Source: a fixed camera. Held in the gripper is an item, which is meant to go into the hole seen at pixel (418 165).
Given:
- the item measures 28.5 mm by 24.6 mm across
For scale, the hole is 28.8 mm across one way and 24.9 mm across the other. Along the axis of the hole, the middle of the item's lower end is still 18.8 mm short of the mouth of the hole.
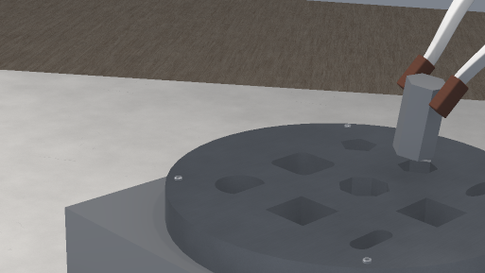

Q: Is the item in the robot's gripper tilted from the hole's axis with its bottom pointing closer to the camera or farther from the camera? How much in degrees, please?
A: Farther, 5°

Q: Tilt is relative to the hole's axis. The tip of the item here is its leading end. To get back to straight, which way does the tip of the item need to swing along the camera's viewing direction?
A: Toward the camera

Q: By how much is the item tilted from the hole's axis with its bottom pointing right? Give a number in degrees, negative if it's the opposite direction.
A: -7

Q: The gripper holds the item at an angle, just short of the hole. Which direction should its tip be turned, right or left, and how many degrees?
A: Right, 7 degrees

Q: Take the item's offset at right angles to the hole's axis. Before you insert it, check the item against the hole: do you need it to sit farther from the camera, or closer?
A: Farther

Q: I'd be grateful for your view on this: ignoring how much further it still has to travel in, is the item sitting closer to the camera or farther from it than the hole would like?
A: closer

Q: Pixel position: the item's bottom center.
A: (412, 151)

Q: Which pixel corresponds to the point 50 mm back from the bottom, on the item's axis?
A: (427, 81)

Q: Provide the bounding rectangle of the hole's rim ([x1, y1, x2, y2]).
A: [398, 158, 437, 172]

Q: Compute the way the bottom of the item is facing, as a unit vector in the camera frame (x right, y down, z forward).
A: [-0.18, 0.90, 0.39]

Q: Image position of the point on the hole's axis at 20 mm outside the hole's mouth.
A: (420, 138)

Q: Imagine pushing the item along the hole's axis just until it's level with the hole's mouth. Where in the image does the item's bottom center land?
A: (410, 177)

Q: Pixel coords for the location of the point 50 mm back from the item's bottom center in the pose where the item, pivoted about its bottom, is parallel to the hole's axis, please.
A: (418, 78)
